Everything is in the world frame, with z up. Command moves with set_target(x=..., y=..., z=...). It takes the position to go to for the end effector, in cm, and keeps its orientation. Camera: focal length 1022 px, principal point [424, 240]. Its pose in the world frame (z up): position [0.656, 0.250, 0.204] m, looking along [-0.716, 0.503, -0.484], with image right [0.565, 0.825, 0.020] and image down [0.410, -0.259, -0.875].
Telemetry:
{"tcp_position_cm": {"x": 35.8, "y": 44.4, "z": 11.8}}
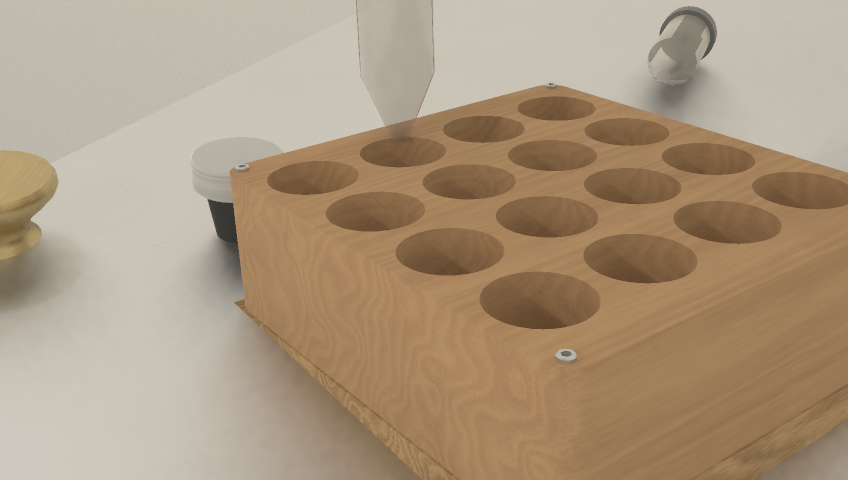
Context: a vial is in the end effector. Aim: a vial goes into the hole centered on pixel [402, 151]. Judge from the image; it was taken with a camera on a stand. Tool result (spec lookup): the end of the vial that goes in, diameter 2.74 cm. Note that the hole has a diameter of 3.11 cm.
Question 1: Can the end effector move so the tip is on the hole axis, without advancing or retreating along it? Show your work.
Now at {"x": 35.8, "y": 44.4, "z": 11.8}
Move by {"x": 1.4, "y": -0.8, "z": 0.1}
x: 35.8 + 1.4 = 37.2
y: 44.4 - 0.8 = 43.6
z: 11.8 + 0.1 = 11.9
Answer: set_target(x=37.2, y=43.6, z=11.9)
